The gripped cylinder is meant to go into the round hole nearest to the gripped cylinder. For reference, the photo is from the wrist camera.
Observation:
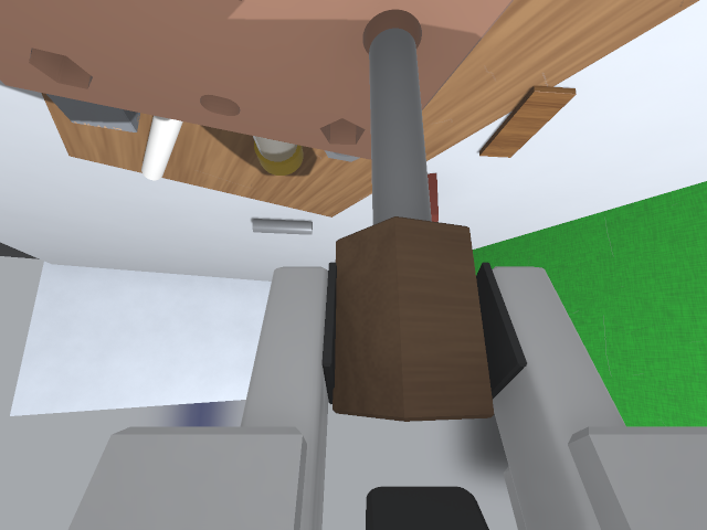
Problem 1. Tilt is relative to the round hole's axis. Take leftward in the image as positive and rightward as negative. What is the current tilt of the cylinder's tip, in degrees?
2°

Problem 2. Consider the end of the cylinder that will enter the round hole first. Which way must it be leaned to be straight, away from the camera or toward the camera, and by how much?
Toward the camera, 7°

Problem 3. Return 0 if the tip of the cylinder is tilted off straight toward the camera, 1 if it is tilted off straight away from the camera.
1
